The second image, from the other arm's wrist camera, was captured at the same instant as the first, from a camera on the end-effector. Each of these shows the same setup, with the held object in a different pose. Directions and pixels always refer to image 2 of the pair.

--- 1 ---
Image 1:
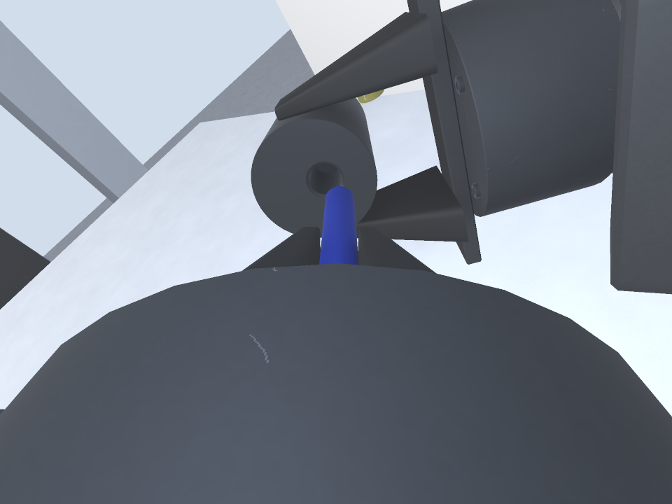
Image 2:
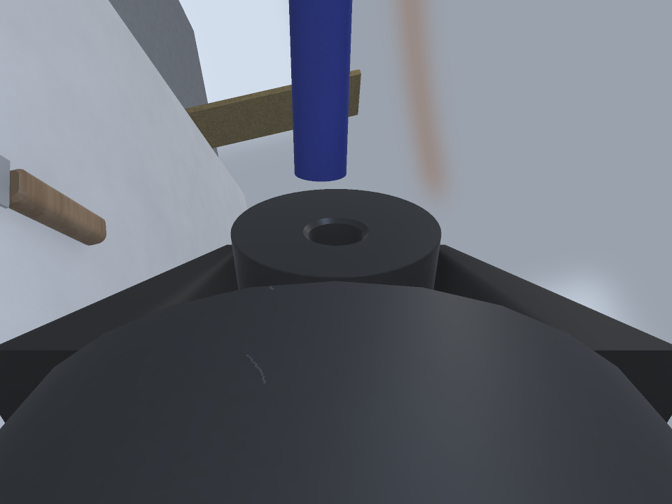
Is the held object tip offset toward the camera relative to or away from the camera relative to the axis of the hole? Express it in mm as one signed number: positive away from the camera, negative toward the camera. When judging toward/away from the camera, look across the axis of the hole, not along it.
-4
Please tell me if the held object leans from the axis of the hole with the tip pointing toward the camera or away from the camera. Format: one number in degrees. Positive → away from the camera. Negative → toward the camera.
1
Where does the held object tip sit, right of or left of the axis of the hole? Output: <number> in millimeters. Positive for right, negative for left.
-3

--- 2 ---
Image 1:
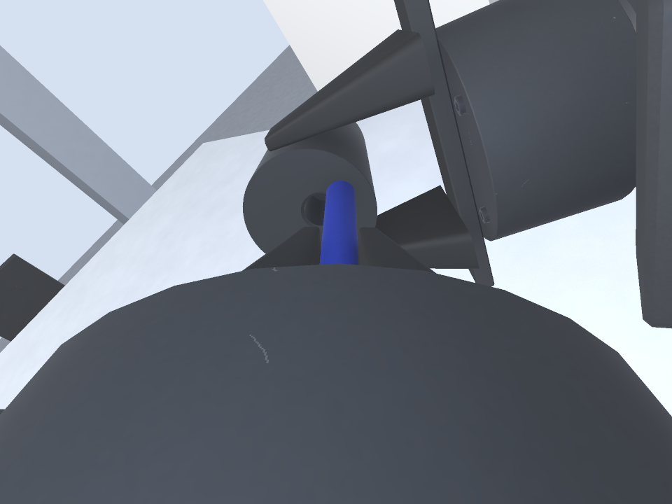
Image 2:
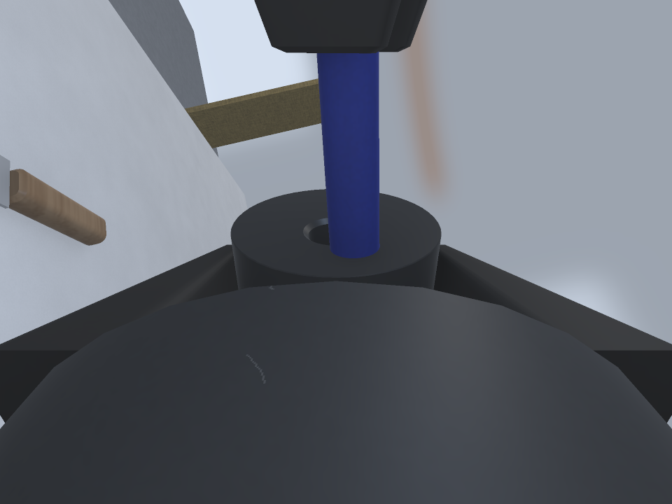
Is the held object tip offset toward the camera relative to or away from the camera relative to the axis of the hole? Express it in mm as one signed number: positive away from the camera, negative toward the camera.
-8
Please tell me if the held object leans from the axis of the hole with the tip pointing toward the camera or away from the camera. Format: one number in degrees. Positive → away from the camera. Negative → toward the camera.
-2
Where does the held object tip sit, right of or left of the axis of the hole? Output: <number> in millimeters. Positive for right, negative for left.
4

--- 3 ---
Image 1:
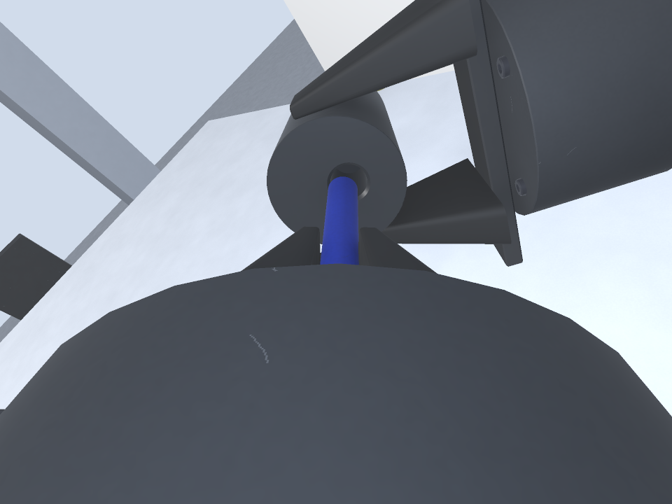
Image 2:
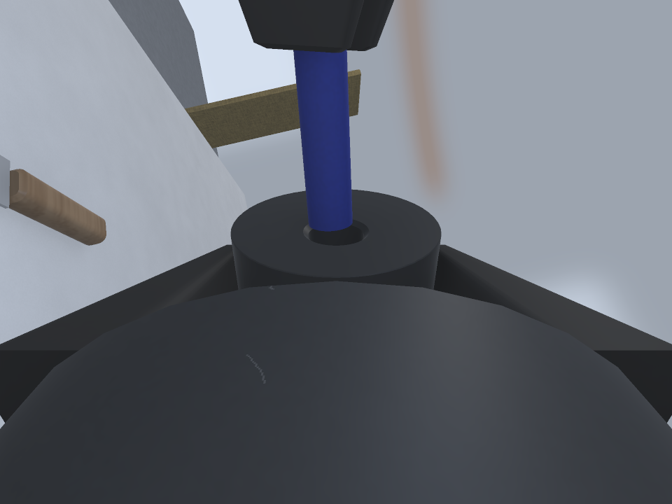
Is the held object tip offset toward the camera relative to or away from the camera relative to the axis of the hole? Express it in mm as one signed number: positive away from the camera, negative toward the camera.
2
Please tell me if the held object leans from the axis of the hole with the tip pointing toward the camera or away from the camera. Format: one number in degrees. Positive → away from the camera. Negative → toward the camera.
-2
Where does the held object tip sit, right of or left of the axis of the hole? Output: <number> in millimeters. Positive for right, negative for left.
-1

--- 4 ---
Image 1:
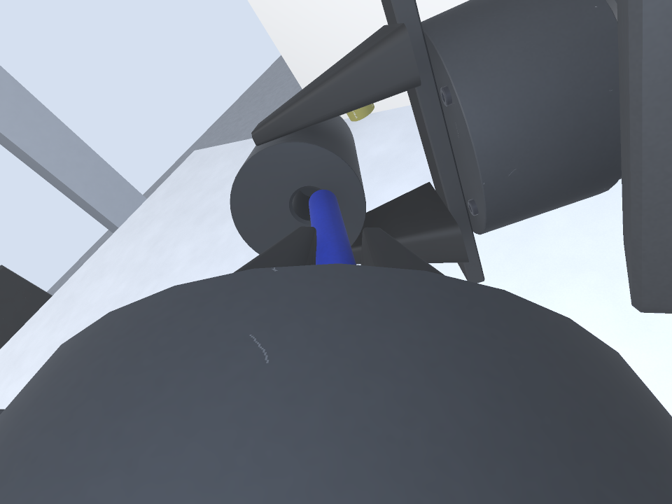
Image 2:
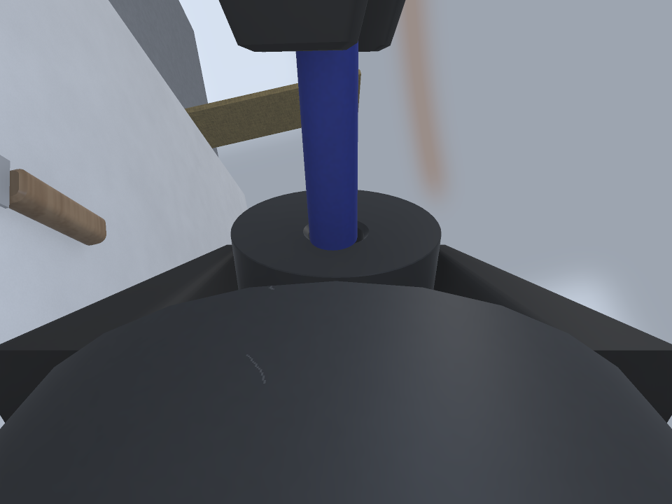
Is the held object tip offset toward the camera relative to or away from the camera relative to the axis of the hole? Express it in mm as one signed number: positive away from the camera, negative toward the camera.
-4
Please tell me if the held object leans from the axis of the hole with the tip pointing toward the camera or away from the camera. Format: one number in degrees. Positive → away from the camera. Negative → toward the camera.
6
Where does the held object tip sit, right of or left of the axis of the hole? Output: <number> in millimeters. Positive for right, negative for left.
-1
